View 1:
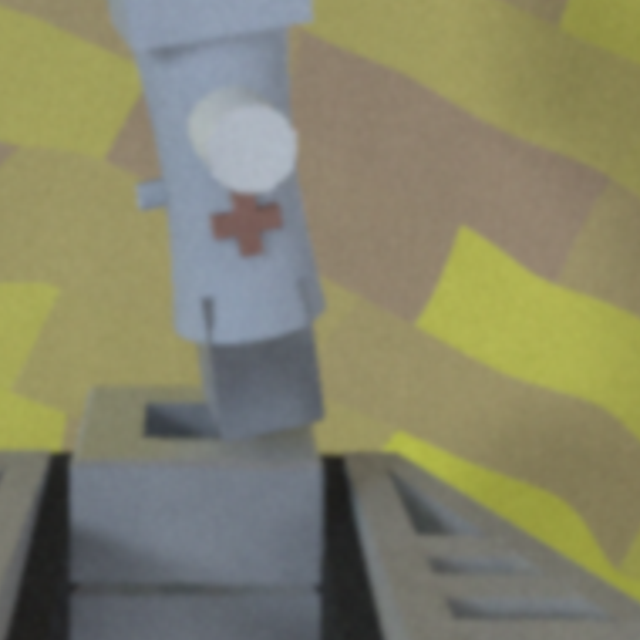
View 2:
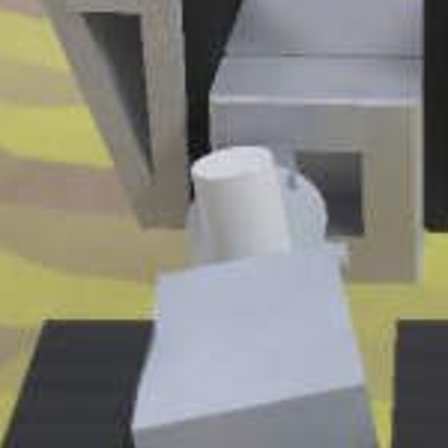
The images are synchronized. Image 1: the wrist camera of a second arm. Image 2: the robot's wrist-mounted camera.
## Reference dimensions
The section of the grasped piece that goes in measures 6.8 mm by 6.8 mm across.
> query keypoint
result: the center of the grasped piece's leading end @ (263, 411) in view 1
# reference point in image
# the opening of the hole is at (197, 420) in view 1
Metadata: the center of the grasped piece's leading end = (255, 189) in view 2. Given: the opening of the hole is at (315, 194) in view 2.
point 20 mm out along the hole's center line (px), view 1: (199, 123)
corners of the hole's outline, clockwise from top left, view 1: (145, 403), (248, 403), (251, 439), (141, 438)
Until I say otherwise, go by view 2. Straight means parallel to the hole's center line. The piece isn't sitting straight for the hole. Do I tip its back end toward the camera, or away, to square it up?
Away
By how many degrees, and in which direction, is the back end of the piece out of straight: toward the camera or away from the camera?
8°, toward the camera
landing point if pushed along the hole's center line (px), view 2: (256, 183)
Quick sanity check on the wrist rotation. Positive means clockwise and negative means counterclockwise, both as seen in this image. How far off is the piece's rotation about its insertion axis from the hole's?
-10°
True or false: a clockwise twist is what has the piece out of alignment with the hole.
False
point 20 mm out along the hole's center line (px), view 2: (285, 330)
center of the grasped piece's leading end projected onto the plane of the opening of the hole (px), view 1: (263, 424)
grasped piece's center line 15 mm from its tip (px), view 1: (232, 195)
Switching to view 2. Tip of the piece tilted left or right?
Left
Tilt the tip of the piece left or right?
Right
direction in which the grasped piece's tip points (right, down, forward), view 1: [0.14, 0.96, 0.23]
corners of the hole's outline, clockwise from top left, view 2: (267, 150), (362, 152), (363, 237), (270, 235)
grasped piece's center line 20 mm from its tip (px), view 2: (260, 296)
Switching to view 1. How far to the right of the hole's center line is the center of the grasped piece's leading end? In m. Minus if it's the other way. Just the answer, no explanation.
+0.004
